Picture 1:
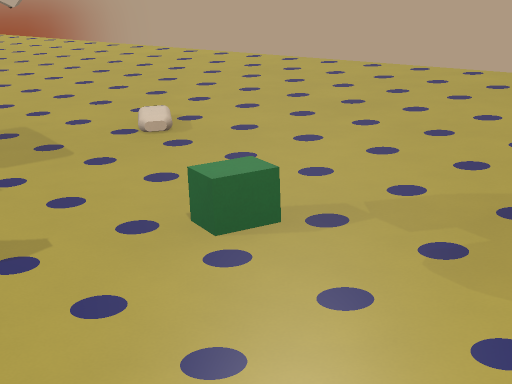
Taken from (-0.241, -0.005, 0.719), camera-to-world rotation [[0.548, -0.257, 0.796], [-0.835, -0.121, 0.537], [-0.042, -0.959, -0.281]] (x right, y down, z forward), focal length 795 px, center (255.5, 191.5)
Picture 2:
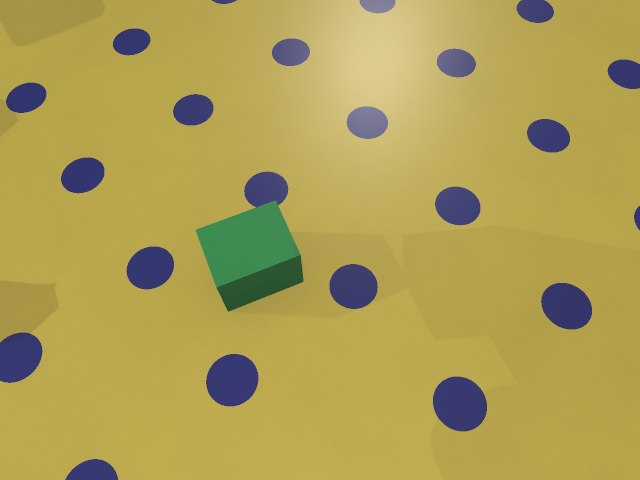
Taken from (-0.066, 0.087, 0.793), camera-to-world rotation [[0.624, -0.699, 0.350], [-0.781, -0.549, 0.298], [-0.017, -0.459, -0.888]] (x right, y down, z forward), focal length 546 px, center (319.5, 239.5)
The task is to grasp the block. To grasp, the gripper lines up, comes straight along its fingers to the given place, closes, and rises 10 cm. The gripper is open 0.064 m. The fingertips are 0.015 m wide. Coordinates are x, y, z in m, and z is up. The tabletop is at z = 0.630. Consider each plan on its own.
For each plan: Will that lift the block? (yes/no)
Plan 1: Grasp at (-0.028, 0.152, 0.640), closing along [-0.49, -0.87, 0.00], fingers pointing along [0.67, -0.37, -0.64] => yes
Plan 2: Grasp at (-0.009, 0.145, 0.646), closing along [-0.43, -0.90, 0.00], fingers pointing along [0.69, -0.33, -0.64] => yes
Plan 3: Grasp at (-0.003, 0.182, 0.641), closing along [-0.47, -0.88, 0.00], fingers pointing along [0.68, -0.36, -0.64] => no
